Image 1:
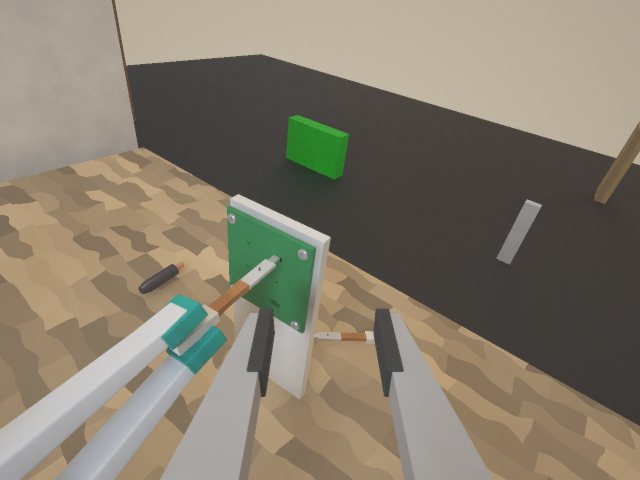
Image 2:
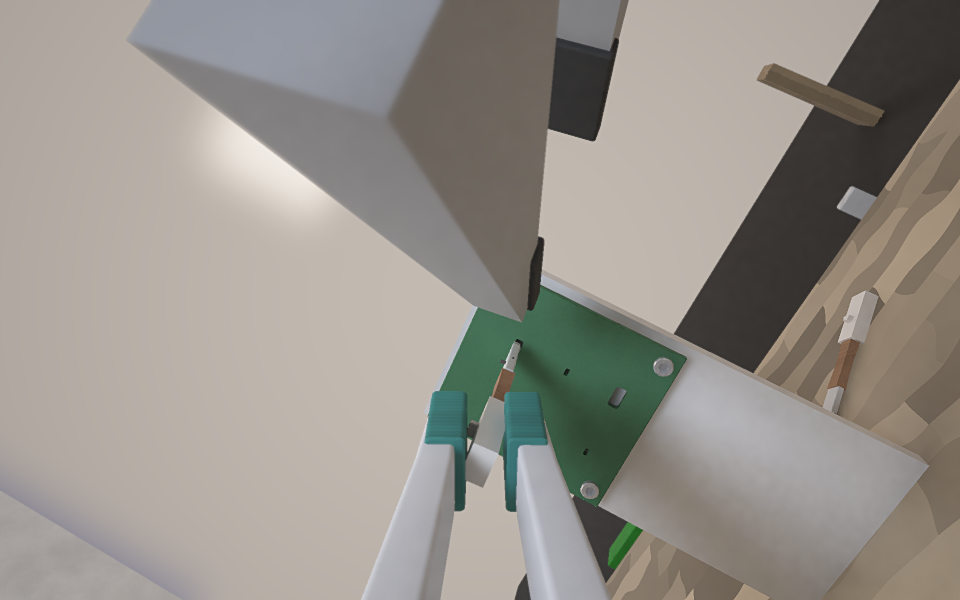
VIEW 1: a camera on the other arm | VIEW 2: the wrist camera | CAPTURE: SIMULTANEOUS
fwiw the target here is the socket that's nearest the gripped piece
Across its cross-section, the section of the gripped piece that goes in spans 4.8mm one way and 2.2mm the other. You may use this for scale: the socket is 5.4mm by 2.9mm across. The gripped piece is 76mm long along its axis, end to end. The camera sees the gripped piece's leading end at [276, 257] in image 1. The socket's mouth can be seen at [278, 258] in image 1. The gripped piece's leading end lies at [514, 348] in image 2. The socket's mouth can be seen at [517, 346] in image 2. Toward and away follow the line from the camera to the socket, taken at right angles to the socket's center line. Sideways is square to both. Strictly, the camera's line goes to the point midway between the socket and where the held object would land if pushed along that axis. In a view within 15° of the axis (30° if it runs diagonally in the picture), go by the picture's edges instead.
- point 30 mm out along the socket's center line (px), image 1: [243, 285]
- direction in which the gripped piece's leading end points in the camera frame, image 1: [0.55, -0.50, 0.67]
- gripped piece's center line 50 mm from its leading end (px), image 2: [494, 413]
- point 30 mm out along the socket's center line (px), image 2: [499, 377]
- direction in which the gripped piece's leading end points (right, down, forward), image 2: [0.16, -0.27, 0.95]
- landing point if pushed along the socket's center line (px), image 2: [514, 347]
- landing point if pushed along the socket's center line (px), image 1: [277, 257]
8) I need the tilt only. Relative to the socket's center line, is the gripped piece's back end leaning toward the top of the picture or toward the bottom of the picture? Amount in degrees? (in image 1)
down, 2°
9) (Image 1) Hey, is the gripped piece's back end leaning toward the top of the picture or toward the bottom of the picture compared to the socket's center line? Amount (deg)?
down, 2°
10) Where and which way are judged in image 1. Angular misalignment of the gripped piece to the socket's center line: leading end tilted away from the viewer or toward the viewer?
toward
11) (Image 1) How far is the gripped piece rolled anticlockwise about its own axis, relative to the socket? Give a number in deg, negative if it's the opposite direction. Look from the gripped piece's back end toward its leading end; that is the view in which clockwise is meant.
+3
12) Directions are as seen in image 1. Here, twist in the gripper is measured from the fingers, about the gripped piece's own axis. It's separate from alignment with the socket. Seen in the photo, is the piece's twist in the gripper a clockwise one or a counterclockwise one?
It's a clockwise twist.
